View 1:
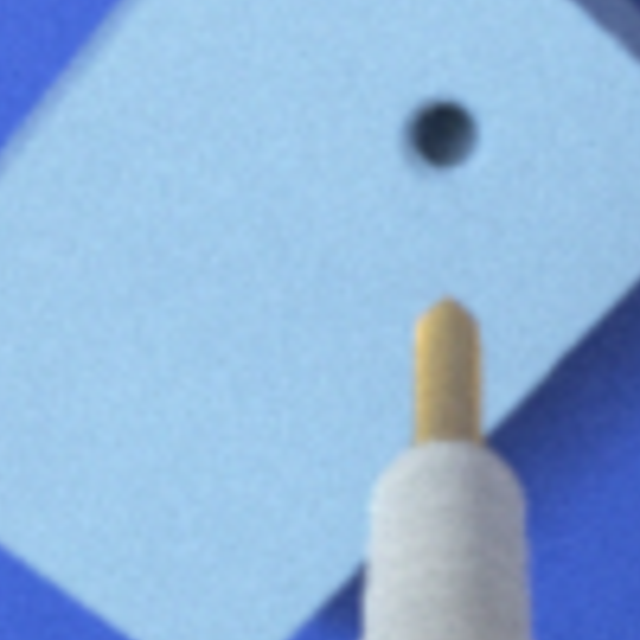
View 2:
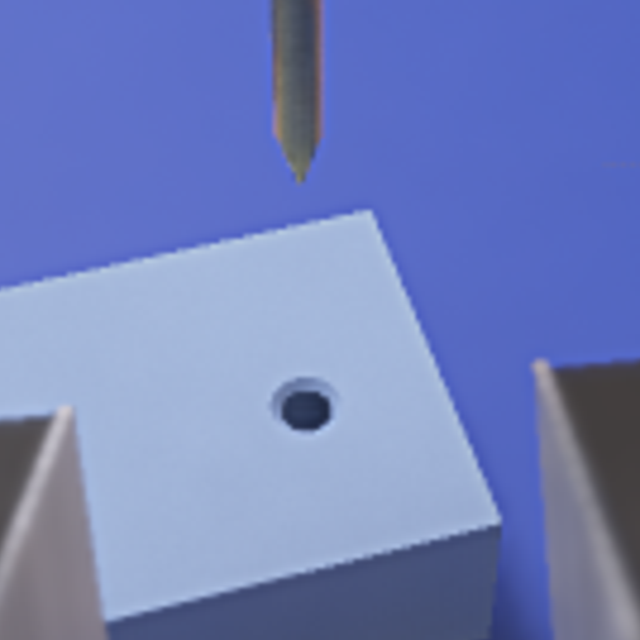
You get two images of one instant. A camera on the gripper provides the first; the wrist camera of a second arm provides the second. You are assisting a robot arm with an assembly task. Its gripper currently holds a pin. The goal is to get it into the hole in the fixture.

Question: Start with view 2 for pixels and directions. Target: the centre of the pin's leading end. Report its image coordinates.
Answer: [300, 181]
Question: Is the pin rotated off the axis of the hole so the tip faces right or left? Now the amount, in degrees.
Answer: 0.0 degrees
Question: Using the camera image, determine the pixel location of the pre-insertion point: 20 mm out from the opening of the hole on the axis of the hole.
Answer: [303, 289]
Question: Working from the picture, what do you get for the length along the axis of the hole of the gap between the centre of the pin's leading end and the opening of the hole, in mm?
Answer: 36.6 mm
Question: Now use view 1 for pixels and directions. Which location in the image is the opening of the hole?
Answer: [445, 139]
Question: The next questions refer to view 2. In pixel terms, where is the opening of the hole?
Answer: [306, 405]
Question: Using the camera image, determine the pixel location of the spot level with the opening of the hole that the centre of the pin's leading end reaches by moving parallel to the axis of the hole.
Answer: [305, 408]
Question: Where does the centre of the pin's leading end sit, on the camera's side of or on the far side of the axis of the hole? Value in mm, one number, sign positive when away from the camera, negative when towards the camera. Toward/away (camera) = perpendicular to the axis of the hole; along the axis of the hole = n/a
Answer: -0.4
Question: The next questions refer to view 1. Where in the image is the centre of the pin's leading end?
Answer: [448, 298]
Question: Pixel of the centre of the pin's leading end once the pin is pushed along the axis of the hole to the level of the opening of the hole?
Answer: [448, 144]
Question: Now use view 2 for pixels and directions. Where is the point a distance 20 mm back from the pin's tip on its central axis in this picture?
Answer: [296, 27]
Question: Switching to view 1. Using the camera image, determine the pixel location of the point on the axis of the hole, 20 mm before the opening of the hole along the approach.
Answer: [445, 217]
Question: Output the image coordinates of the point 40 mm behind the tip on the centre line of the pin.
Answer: [448, 551]
